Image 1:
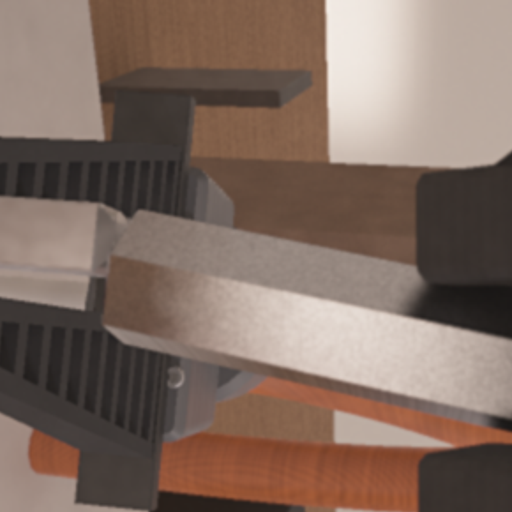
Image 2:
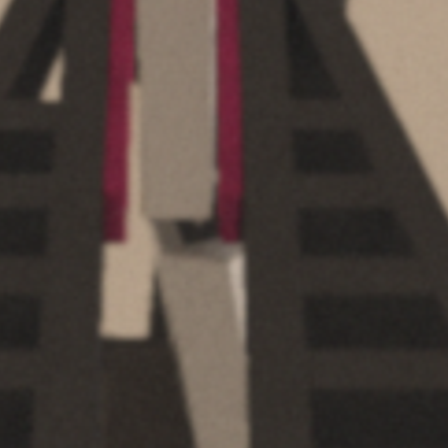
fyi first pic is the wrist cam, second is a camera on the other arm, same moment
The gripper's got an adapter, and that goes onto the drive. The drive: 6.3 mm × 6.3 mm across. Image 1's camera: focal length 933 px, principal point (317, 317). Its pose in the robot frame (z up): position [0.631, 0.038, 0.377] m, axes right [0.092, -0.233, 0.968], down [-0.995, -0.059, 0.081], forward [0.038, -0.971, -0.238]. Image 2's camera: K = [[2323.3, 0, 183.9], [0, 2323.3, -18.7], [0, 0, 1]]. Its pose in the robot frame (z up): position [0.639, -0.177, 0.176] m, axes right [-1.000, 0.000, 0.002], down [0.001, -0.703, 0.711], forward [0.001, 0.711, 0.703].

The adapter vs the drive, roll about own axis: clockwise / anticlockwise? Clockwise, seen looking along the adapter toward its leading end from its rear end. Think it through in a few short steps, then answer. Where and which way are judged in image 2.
Across its leading end, its midline runs from (151, 227) to (270, 196)
Matched to the drive, that would run from (149, 217) to (272, 206)
So it's rolled about 13° clockwise
Answer: Clockwise
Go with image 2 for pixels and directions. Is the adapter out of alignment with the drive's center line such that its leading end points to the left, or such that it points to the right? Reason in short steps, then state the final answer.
Leading end at (211, 212)
20 mm back along its center line: (236, 356)
If it were straight, that would be at (209, 357)
The difference has a component of 26.7 px to the right
At about 10.39 px/mm, that's 26.7 / 10.39 = 2.6 mm
Its rear end leans asin(2.6 / 20) = 7° that way, so its leading end points to the left
Answer: Left
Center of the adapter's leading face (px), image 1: (128, 277)
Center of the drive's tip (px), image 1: (121, 242)
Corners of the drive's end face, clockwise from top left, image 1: (113, 210), (133, 219), (128, 273), (108, 267)
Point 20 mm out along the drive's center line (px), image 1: (332, 258)
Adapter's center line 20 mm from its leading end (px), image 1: (336, 322)
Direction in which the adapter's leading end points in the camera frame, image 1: [-0.96, -0.21, 0.16]
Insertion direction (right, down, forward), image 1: [-0.98, -0.08, 0.16]
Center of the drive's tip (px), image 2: (176, 203)
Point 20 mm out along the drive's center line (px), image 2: (176, 350)
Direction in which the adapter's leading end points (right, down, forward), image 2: [-0.13, -0.76, -0.64]
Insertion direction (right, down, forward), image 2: [0.00, -0.77, -0.64]
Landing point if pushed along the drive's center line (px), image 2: (211, 203)
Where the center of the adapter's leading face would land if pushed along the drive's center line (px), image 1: (118, 276)
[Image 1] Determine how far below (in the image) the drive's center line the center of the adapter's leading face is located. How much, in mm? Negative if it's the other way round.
3.1
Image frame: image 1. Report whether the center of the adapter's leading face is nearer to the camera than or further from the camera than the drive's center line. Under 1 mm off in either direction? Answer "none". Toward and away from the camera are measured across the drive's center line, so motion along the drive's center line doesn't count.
none
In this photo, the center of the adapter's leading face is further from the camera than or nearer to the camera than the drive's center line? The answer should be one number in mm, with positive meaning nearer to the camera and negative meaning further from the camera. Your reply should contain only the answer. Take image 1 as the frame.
0.3
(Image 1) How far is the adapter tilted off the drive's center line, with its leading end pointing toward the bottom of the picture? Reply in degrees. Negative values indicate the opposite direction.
-7
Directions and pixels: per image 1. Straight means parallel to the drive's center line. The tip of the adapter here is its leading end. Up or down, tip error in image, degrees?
Up 7°
